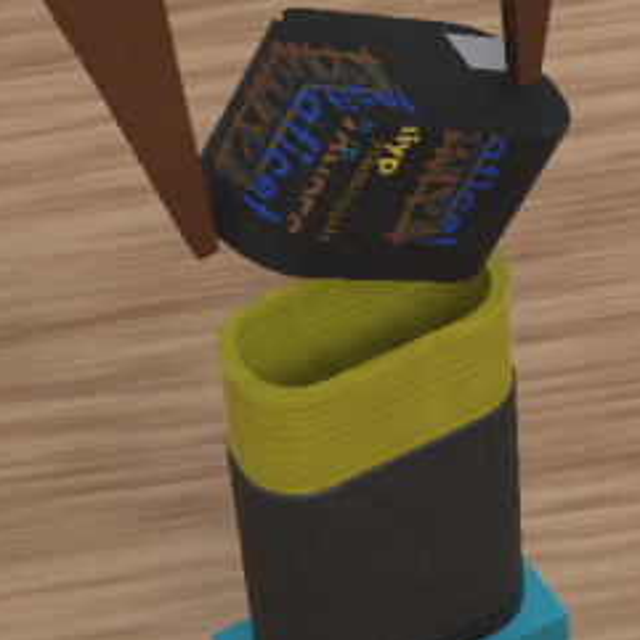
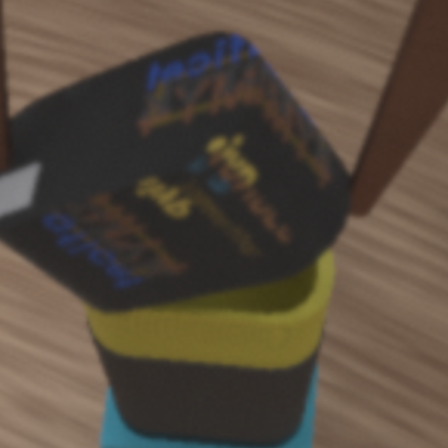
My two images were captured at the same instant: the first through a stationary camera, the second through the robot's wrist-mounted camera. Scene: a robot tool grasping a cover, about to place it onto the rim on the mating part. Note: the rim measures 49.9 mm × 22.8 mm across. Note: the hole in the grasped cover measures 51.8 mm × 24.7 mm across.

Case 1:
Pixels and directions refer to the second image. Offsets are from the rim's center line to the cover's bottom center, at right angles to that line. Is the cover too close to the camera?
Yes.
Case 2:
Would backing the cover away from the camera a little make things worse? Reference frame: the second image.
No
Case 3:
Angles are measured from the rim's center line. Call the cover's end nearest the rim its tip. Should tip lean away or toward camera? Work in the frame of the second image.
away
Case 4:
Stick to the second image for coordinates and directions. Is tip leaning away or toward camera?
toward
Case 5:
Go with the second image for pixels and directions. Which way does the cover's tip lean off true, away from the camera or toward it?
Toward
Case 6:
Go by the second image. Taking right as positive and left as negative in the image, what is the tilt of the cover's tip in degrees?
30°
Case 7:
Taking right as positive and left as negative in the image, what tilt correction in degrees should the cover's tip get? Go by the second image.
-30°
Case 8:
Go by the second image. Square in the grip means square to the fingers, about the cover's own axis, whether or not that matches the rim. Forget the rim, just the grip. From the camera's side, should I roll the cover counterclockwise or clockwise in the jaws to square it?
counterclockwise
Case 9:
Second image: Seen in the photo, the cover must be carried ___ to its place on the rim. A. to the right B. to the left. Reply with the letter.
B
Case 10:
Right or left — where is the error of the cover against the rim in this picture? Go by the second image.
Right
